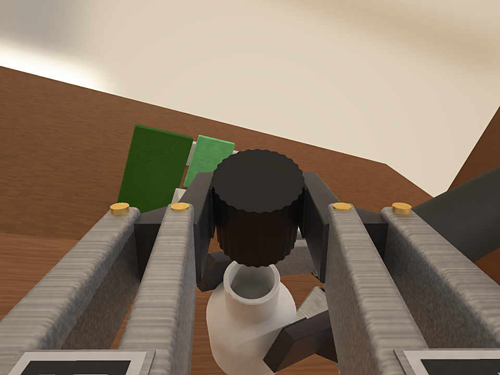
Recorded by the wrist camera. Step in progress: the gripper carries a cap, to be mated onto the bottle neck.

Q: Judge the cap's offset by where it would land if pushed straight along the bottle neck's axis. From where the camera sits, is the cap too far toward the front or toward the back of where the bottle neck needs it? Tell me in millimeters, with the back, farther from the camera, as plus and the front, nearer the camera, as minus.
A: +5.6 mm
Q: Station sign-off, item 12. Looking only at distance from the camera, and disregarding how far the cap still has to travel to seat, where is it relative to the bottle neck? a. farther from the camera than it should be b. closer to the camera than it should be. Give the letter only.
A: a
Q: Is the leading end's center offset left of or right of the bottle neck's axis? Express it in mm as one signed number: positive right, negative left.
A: +1.6
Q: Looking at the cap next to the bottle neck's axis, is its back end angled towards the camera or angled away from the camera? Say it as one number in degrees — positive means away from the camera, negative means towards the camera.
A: -1
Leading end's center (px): (256, 233)
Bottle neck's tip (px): (251, 278)
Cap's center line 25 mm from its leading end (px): (258, 185)
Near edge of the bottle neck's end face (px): (251, 303)
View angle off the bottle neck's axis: 33°
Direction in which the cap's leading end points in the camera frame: [0.00, 0.71, 0.70]
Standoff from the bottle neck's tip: 20.8 mm
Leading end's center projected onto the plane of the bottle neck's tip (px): (255, 266)
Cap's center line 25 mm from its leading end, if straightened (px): (257, 184)
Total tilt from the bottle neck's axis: 1°
